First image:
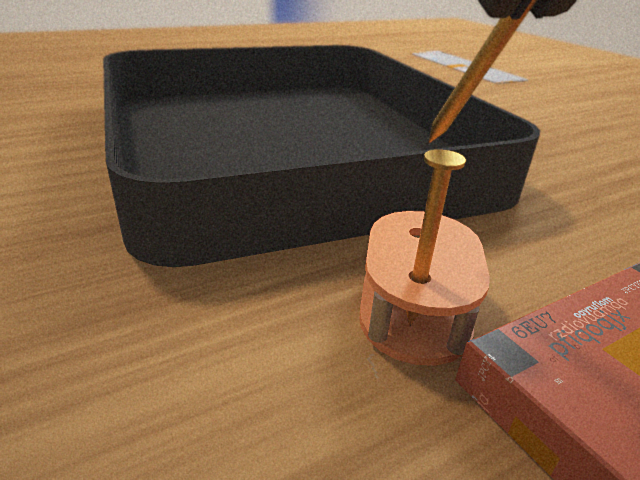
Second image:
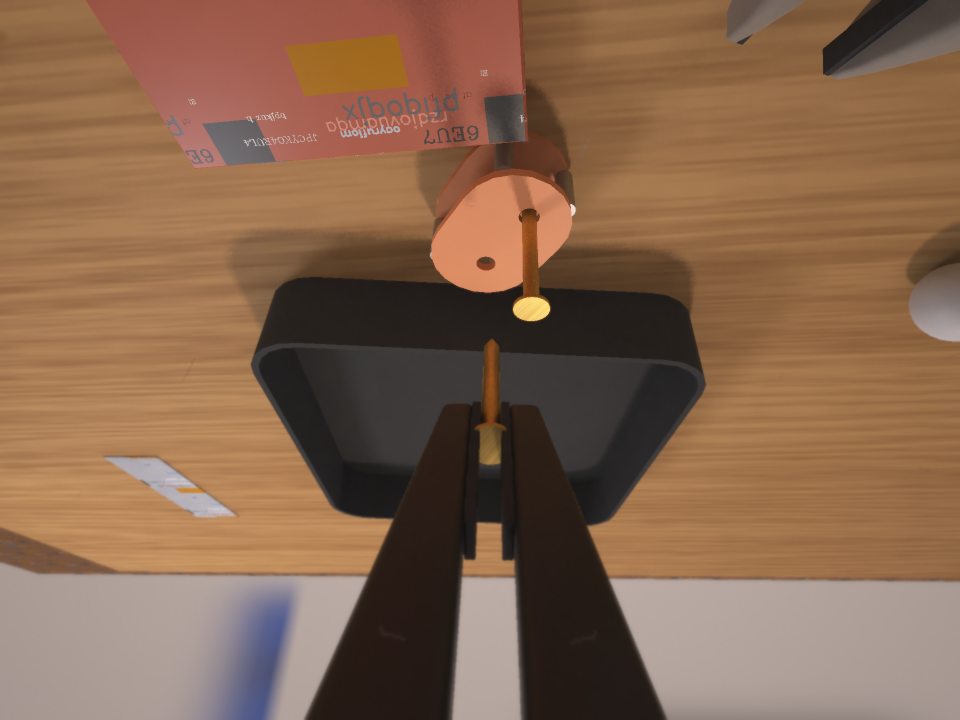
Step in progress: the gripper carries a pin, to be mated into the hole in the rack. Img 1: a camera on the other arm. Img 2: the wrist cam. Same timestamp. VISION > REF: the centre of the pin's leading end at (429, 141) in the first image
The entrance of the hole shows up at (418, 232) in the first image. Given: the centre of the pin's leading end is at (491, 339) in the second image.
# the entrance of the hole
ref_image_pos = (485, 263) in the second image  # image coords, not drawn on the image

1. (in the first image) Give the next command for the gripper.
Swing the pin's back end 17.7 degrees to the left and 24.3 degrees further from the camera, pivoting on its tip. Move the pin 1.7 mm to the right and 1.5 mm further from the camera. Then push it straight in.
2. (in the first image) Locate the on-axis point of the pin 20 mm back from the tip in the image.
(470, 81)
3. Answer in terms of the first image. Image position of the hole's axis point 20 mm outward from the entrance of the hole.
(431, 168)
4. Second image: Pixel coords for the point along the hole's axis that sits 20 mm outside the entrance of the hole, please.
(483, 317)
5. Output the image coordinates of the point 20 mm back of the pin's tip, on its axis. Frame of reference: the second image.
(491, 374)
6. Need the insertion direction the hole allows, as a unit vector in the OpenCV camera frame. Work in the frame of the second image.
[0.03, -0.83, 0.56]
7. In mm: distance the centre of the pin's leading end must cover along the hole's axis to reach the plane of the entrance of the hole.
27.6 mm
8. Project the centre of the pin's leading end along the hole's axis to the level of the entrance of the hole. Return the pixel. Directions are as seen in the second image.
(493, 263)
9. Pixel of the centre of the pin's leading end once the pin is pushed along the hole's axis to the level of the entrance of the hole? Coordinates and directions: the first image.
(412, 234)
